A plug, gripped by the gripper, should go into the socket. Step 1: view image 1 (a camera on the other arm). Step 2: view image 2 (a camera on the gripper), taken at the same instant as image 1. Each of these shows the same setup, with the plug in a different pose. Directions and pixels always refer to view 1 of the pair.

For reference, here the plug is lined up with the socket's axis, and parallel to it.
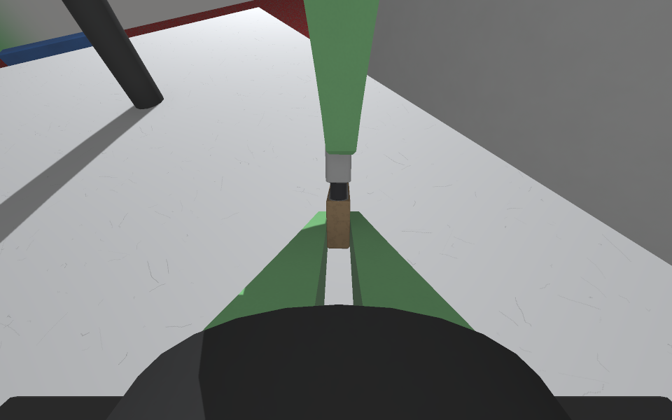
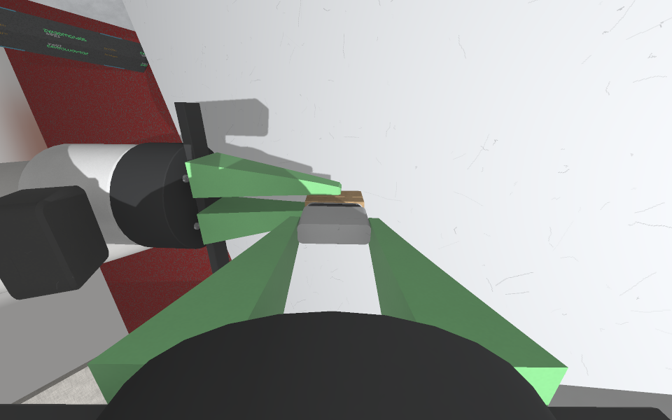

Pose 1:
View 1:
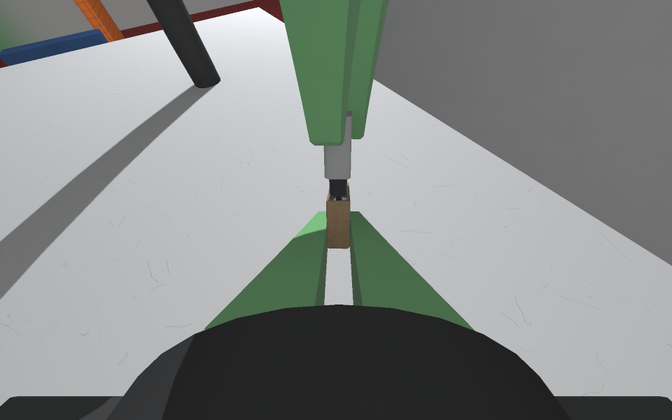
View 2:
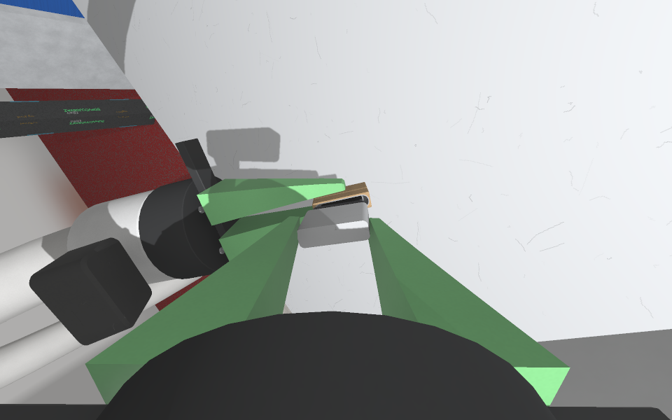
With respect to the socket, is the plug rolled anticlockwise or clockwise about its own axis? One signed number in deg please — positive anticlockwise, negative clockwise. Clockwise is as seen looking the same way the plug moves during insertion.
-2

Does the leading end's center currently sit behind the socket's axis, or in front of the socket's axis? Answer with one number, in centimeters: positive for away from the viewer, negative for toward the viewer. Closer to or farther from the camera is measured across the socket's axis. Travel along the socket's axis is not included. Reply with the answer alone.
-0.23

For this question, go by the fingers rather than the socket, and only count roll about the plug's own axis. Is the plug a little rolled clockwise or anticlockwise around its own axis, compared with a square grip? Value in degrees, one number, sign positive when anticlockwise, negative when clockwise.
13
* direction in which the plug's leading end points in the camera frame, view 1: [0.00, 0.91, 0.42]
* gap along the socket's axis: 0.41 cm

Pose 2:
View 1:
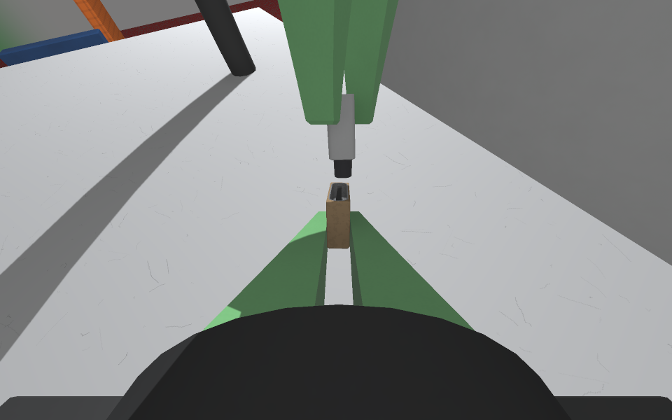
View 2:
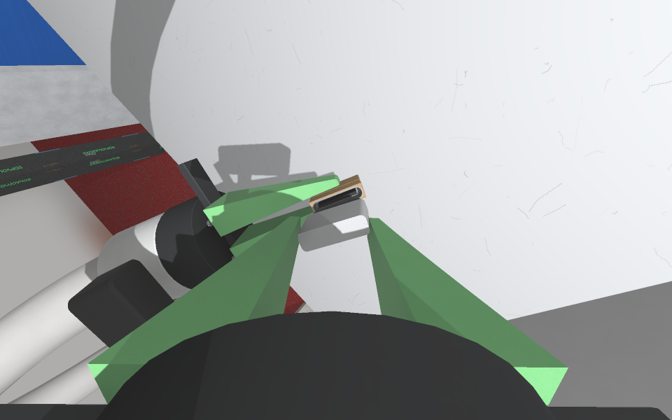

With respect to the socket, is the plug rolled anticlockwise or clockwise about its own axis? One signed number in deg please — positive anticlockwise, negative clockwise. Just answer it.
-2

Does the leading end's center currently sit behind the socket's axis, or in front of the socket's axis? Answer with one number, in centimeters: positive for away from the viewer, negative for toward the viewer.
-0.06

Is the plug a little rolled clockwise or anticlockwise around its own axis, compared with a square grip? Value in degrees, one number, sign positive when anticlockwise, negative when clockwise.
21
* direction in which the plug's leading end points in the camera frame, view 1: [0.04, 0.92, 0.40]
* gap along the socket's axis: 1.16 cm

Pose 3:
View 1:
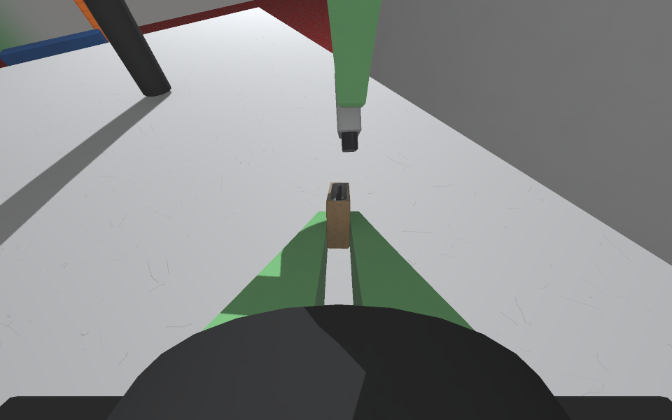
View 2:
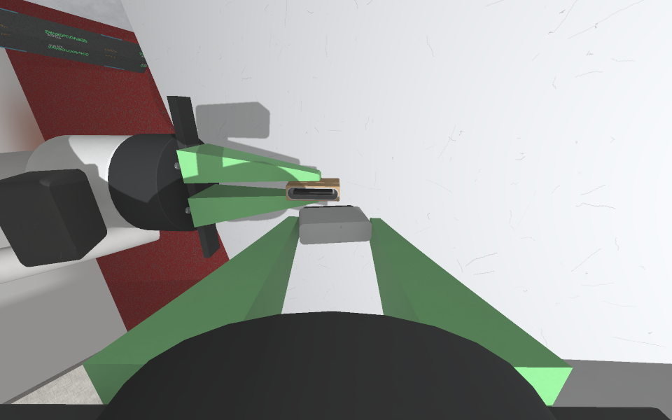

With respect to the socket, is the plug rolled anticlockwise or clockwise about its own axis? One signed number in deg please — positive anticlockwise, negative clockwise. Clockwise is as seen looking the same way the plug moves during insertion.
0

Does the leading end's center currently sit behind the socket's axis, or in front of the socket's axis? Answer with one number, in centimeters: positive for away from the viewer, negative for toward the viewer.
1.17

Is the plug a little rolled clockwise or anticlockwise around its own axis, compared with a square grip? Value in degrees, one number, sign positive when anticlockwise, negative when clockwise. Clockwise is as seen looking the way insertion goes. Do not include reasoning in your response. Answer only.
0
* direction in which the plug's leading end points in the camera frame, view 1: [0.05, 0.98, 0.19]
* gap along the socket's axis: 1.88 cm

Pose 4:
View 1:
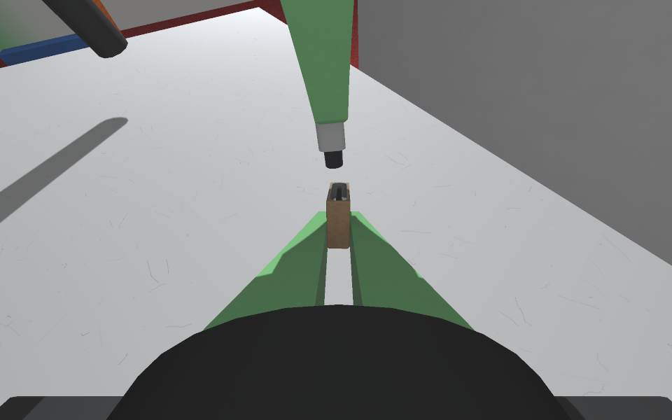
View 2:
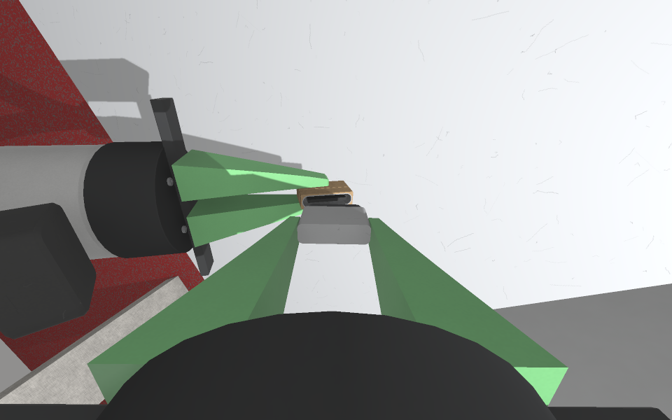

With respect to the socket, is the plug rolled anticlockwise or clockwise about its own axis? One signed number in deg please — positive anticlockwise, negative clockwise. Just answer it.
1

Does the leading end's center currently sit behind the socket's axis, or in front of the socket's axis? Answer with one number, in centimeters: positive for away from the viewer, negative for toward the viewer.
-0.02

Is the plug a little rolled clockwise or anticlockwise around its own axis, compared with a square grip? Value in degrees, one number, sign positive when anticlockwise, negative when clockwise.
0
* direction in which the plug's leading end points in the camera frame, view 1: [0.09, 0.82, 0.57]
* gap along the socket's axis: 1.88 cm
